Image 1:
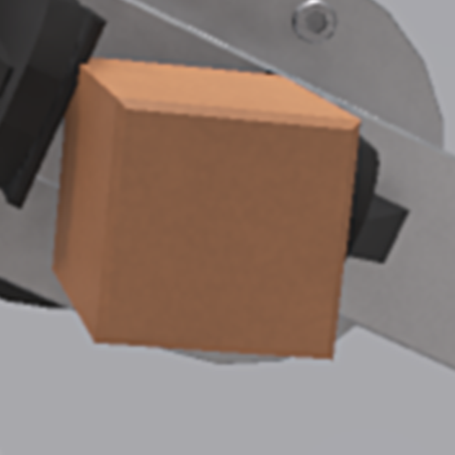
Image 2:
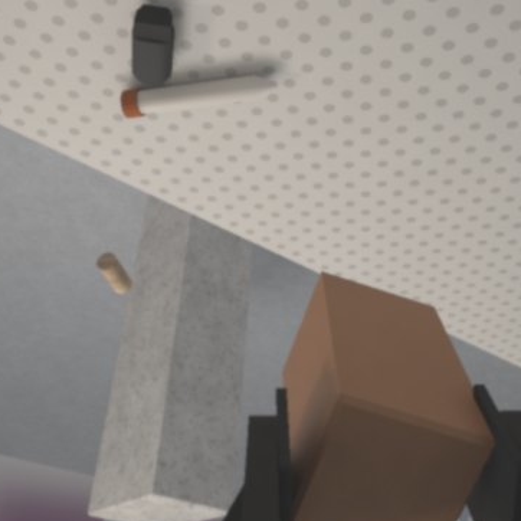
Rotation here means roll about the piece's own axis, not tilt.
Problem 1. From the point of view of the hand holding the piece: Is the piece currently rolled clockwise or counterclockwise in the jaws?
clockwise

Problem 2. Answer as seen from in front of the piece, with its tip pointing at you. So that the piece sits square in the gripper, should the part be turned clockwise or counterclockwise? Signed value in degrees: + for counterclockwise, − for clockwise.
-19.8

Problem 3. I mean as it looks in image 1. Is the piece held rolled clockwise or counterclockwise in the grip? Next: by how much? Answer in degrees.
19.8 degrees counterclockwise

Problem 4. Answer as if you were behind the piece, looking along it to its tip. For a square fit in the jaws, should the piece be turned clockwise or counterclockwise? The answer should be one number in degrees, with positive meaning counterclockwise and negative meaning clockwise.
19.8
